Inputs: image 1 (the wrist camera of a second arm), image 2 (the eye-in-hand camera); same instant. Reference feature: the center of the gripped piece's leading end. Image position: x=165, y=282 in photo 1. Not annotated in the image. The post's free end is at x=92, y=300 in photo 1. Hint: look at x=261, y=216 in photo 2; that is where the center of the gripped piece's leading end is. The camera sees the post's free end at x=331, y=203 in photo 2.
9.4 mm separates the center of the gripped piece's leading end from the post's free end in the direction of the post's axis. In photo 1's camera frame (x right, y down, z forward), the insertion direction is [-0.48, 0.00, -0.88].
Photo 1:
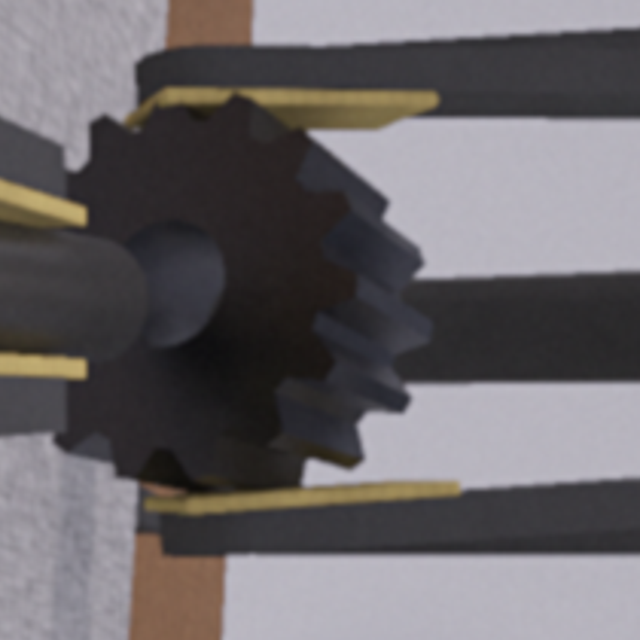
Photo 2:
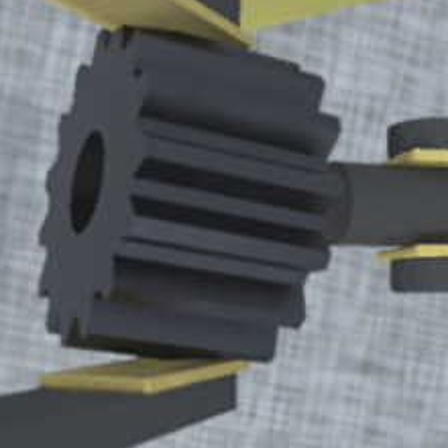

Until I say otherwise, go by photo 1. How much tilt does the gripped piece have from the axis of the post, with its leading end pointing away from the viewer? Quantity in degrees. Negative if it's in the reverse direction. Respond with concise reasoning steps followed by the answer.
Leading end at x=165, y=282
10 mm back along its center line: x=215, y=306
If it were straight, that would be at x=213, y=289
The difference has a component of 5.0 px toward the viewer
At about 10.7 px/mm, that's 5.0 / 10.7 = 0.5 mm
Its back end leans asin(0.5 / 10) = 3° that way, so its leading end points away from the viewer
Answer: +3
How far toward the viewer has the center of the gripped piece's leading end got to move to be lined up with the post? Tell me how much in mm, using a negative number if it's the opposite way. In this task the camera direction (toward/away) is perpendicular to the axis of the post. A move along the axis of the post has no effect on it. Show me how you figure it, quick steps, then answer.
Photo 1: leading end at x=165, y=282, post at x=92, y=300
Photo 2: leading end at x=261, y=216, post at x=331, y=203
Let g be the gap along the axis, d the offset away from photo 1's camera, and s the offset downward in photo 1
s ≈ -2.2 mm
In photo 1 it looks 5.7 mm out along the axis: 0.46 g - 0.89 d - 0.02 s = 5.7
In photo 2 it looks 7.3 mm out along the axis: 0.87 g + 0.47 d + 0.14 s = 7.3
Solving: g = 9.5 mm, d = -1.4 mm
Answer: -1.4
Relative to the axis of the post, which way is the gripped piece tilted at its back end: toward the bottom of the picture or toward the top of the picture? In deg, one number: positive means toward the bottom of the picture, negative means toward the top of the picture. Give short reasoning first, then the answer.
Leading end at x=165, y=282
10 mm back along its center line: x=215, y=306
If it were straight, that would be at x=213, y=289
The difference has a component of 16.1 px toward the bottom of the picture
At about 11.62 px/mm, that's 16.1 / 11.62 = 1.4 mm
Its back end leans asin(1.4 / 10) = 8° that way, so its leading end points toward the top of the picture
Answer: +8
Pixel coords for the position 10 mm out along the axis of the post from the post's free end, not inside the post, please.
x=148, y=307
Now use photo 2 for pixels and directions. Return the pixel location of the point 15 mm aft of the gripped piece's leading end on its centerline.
x=127, y=190
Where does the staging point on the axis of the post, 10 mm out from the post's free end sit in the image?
x=249, y=200
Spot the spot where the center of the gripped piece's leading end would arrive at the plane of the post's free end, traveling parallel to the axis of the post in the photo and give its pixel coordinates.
x=339, y=219
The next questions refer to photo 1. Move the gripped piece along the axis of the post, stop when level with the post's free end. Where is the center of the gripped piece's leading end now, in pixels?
x=112, y=274
